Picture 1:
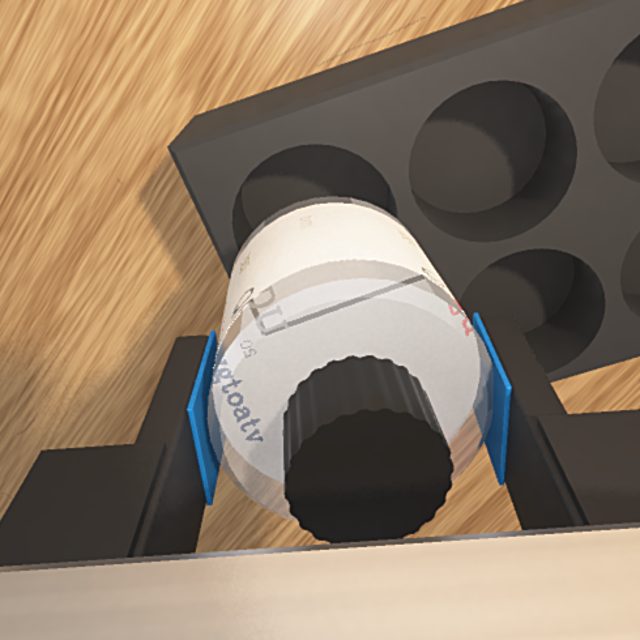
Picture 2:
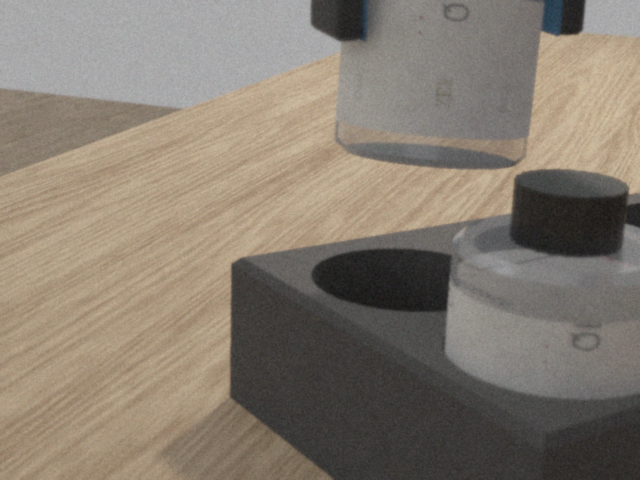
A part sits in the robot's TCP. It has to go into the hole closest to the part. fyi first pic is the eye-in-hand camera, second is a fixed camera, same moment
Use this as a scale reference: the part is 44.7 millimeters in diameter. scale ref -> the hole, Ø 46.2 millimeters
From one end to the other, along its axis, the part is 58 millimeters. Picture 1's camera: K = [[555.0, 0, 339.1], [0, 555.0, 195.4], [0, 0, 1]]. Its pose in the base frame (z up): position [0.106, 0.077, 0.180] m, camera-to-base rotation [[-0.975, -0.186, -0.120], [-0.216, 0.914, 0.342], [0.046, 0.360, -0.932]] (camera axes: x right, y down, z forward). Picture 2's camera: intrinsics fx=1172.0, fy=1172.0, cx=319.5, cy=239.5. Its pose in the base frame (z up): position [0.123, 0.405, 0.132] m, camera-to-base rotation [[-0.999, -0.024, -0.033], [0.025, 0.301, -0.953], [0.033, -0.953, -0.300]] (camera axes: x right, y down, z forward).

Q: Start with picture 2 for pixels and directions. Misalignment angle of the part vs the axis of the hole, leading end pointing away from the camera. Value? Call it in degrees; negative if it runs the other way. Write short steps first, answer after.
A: Leading end at (428, 155)
30 mm back along its center line: (441, 24)
If it were straight, that would be at (436, 24)
The difference has a component of 1.6 px farther from the camera
At about 0.54 px/mm, that's 1.6 / 0.54 = 3.0 mm
Its back end leans asin(3.0 / 30) = 6° that way, so its leading end points closer to the camera
So: -6

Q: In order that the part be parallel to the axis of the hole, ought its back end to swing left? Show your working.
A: Leading end at (428, 155)
30 mm back along its center line: (441, 24)
If it were straight, that would be at (436, 24)
The difference has a component of 4.5 px right
At about 4.45 px/mm, that's 4.5 / 4.45 = 1.0 mm
Its back end leans asin(1.0 / 30) = 2° that way, so its leading end points left
So: yes
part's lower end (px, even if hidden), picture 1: (329, 287)
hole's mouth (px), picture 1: (315, 224)
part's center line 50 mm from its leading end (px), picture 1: (361, 440)
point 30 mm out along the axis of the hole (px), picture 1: (316, 277)
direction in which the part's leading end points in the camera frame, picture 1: [-0.11, -0.28, 0.95]
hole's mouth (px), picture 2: (406, 277)
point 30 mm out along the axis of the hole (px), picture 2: (413, 156)
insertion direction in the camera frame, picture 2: [-0.03, 0.95, 0.30]
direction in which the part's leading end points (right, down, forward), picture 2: [-0.08, 0.98, 0.21]
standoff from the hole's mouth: 30.8 mm
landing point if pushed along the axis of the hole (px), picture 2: (420, 280)
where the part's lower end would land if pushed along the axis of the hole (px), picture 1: (326, 231)
